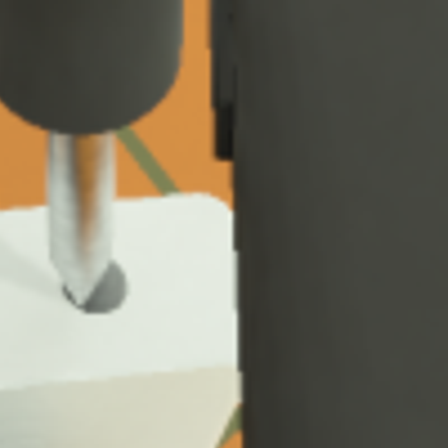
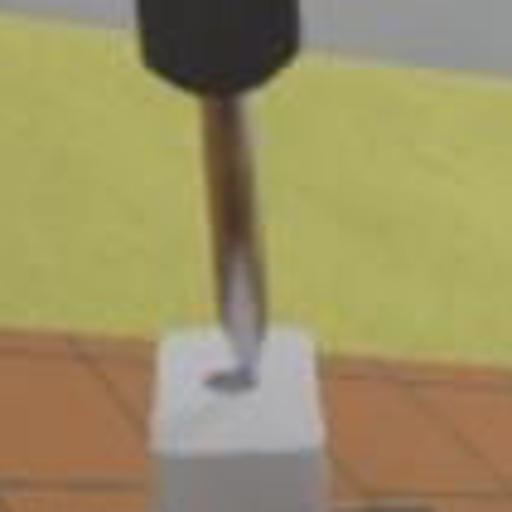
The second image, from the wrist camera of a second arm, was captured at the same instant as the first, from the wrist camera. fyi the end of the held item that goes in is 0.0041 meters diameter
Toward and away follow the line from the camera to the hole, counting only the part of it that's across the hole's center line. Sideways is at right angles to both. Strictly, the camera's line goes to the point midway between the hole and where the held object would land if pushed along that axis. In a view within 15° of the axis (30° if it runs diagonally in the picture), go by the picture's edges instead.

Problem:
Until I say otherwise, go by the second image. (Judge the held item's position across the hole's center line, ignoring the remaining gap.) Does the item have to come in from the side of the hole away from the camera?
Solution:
No
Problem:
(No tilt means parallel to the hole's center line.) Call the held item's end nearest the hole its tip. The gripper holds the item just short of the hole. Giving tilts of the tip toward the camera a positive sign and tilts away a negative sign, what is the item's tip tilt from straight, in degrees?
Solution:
-13°
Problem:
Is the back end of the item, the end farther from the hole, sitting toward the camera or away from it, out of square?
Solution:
Toward the camera
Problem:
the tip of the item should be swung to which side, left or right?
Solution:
left
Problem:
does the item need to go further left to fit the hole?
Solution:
yes
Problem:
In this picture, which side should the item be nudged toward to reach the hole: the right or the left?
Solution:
It should be nudged toward the left.
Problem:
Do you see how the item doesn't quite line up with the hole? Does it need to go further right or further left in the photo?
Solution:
It needs to go further left.
